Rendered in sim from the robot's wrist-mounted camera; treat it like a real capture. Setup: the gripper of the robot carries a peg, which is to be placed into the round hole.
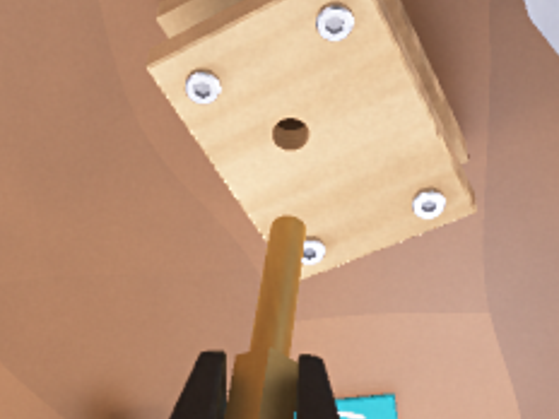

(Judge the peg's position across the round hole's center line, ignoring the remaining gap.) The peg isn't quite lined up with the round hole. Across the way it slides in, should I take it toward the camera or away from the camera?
toward
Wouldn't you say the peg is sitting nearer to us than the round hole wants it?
No
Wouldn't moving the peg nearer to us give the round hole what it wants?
Yes
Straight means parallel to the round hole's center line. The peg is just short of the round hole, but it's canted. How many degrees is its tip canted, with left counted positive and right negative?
-4.4°
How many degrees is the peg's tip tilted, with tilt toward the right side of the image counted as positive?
4.4°
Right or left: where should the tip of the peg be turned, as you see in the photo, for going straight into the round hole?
left
